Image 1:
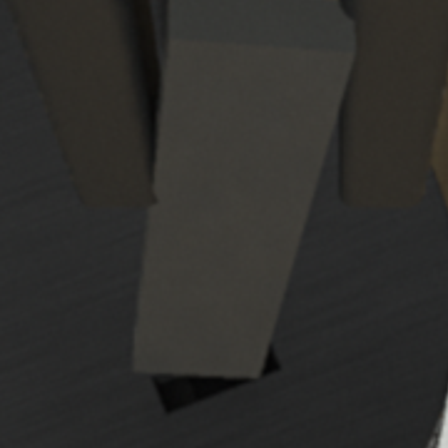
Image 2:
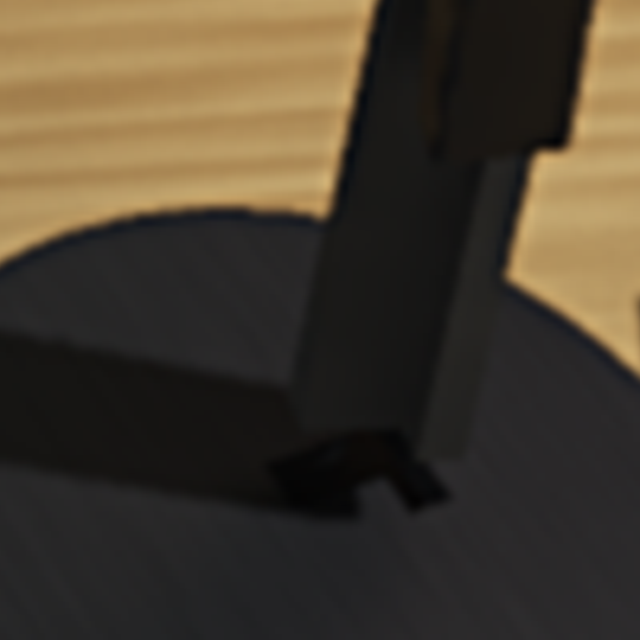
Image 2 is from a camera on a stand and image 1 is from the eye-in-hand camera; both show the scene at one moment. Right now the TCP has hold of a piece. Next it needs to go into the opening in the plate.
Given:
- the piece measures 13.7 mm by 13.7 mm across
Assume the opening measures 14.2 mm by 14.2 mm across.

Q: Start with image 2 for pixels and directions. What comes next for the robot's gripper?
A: Tilt the piece's tail end 7.6° right and 5.7° toward the camera, pivoting on its tip. Roll it 22.1° counterclockwise, as seen from its tail end. Then guide it straight in.
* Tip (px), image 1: [197, 316]
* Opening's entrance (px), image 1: [201, 336]
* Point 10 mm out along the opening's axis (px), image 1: [194, 307]
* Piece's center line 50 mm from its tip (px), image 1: [240, 84]
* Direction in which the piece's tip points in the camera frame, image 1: [-0.15, 0.24, 0.96]
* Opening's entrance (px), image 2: [346, 463]
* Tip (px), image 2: [370, 408]
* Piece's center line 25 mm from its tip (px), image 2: [420, 189]
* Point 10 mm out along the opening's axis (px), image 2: [376, 390]
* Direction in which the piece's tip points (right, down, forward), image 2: [-0.23, 0.80, 0.55]
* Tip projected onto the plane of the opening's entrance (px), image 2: [347, 462]
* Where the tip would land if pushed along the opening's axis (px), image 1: [202, 337]
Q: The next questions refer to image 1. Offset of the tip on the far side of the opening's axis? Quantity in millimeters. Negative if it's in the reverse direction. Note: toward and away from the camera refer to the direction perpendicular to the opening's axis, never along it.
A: -0.2
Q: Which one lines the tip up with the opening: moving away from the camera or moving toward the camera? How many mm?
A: Away, 0.2 mm
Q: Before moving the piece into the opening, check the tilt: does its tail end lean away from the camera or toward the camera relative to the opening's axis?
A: Away
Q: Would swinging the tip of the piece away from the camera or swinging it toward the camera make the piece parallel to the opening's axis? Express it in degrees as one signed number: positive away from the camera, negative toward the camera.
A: 1.8
